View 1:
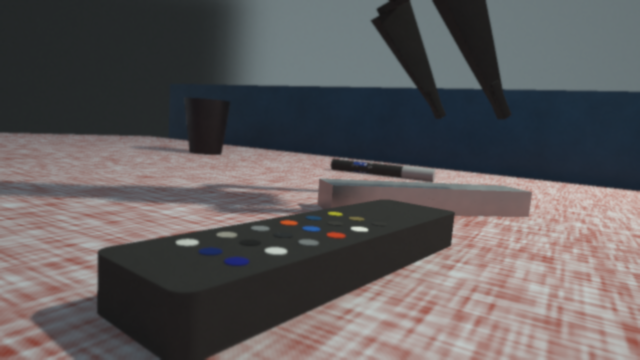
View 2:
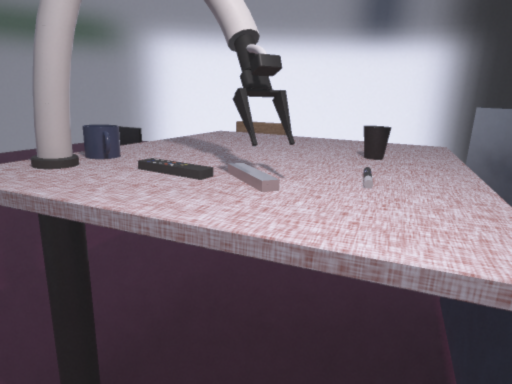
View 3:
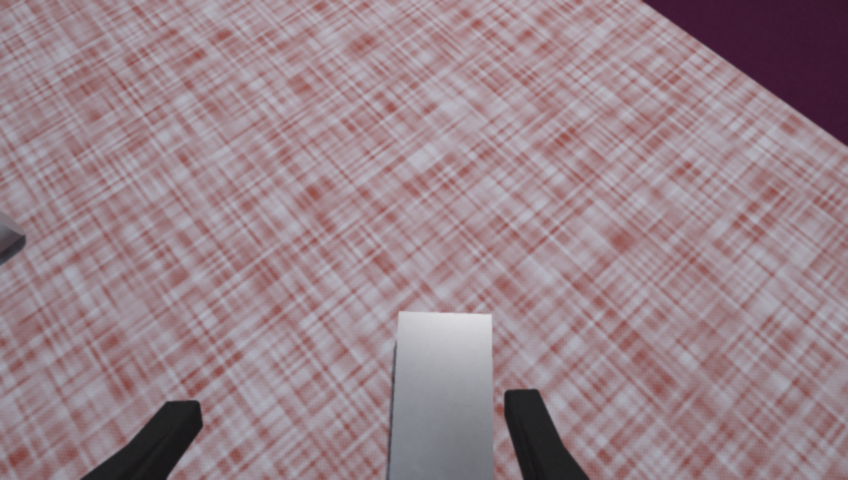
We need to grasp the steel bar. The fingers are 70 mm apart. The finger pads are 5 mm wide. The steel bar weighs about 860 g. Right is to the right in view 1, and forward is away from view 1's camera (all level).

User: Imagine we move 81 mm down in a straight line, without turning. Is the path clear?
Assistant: No.
